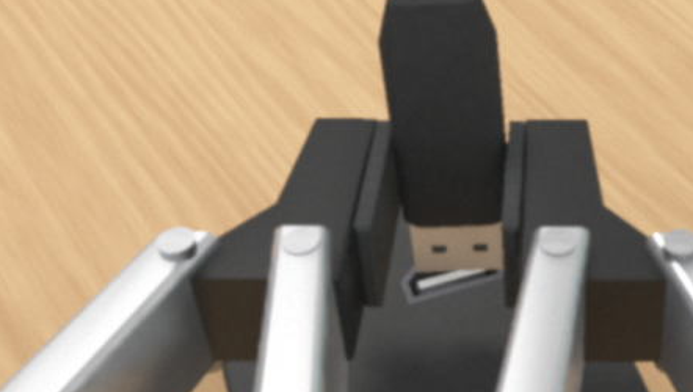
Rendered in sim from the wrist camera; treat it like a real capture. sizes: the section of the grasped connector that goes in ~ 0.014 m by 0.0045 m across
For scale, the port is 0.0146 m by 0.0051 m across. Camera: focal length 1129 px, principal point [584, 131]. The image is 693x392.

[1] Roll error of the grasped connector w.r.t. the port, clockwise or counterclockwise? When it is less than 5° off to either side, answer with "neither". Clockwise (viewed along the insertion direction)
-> Clockwise
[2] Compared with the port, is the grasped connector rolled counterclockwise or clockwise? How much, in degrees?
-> Clockwise, 22°
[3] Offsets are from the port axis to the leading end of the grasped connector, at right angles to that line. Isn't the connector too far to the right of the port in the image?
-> Yes
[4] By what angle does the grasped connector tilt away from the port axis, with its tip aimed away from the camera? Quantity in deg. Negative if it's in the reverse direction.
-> -18
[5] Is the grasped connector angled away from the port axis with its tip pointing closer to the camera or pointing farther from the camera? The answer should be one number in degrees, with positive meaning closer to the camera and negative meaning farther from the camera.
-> 18
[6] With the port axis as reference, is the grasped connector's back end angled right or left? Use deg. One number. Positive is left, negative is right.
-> 5
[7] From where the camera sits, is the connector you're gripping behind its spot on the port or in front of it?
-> In front
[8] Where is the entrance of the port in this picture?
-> [451, 273]
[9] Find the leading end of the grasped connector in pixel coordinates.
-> [463, 262]
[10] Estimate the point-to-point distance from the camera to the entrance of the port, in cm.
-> 18.9 cm
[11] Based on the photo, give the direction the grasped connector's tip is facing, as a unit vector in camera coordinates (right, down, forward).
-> [0.04, 0.87, 0.50]
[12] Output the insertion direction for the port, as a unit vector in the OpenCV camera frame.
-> [-0.08, 0.67, 0.74]
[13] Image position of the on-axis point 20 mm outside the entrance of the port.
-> [451, 196]
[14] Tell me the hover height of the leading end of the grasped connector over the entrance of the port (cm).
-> 1.3 cm
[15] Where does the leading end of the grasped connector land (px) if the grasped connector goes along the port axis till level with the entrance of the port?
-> [463, 308]
